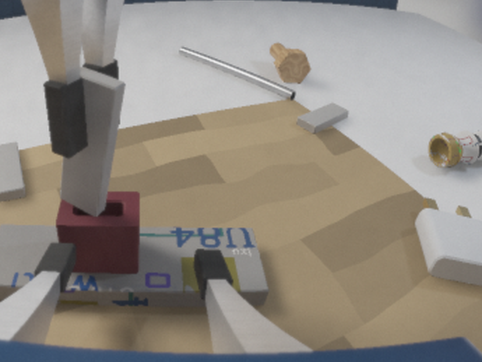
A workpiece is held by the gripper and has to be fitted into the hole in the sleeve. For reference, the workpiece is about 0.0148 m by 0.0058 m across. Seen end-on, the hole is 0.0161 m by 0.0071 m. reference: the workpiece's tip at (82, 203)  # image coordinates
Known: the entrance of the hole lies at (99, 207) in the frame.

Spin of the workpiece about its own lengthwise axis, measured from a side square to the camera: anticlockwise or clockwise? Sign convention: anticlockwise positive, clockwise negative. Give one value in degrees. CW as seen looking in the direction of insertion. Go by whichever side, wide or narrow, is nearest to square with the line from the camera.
-30

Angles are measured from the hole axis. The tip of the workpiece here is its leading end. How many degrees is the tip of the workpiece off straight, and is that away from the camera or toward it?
3°, away from the camera

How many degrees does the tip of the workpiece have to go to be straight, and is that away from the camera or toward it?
3°, toward the camera

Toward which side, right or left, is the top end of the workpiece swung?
right

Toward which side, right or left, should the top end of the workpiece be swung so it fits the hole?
left

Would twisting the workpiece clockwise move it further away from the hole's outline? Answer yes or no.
Yes

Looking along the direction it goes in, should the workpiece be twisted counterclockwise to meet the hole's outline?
Yes.

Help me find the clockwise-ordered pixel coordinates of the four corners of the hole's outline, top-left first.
(76, 200), (123, 201), (123, 215), (73, 214)

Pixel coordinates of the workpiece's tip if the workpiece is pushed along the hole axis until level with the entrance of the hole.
(82, 207)

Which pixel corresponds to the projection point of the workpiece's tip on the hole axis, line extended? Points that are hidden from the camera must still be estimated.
(98, 203)
